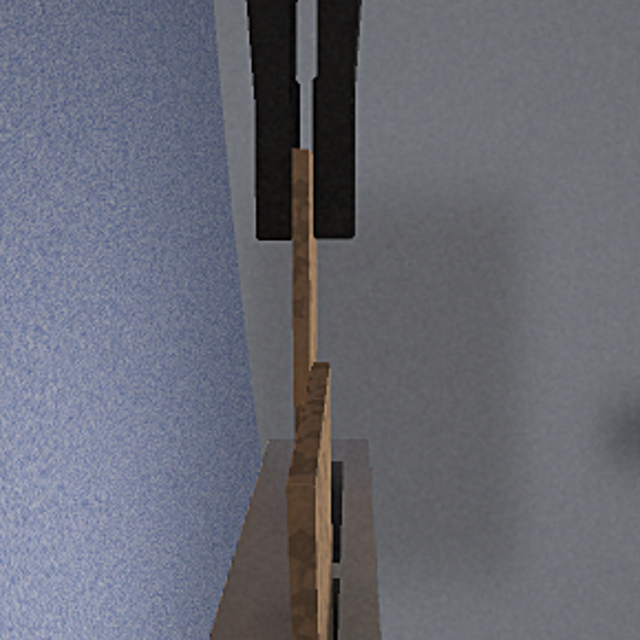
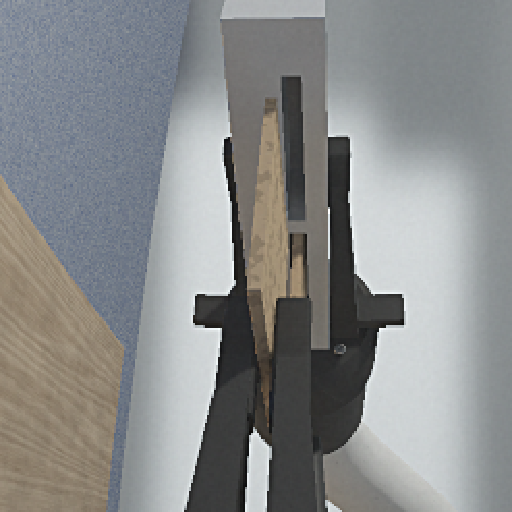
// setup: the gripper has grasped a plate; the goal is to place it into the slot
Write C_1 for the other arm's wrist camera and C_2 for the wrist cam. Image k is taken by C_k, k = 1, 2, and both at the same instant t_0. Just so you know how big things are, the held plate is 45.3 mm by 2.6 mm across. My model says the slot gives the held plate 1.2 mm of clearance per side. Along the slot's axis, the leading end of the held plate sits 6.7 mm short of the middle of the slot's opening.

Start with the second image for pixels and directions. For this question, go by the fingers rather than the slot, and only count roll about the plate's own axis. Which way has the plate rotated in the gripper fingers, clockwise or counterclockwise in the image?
Counterclockwise
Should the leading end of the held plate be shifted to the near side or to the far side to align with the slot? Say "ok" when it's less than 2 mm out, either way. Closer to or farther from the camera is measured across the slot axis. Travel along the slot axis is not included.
ok
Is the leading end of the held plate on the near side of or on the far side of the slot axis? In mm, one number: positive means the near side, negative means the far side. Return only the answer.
-1
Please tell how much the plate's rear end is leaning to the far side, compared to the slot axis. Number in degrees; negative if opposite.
0
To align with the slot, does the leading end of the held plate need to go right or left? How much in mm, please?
4 mm right
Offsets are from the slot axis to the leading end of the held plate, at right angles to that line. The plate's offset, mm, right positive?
-4 mm
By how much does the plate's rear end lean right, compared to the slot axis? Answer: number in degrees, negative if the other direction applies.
0
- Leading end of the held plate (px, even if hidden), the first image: [308, 475]
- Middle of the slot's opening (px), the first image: [329, 505]
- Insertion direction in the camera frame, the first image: [0.00, 0.97, 0.25]
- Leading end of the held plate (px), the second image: [277, 172]
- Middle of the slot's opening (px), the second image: [294, 153]
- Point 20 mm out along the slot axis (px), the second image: [291, 204]
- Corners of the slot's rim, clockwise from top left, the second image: [280, 76], [300, 75], [305, 220], [288, 220]
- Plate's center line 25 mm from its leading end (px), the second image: [273, 240]
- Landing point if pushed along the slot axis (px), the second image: [278, 156]
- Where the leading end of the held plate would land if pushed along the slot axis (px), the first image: [309, 506]
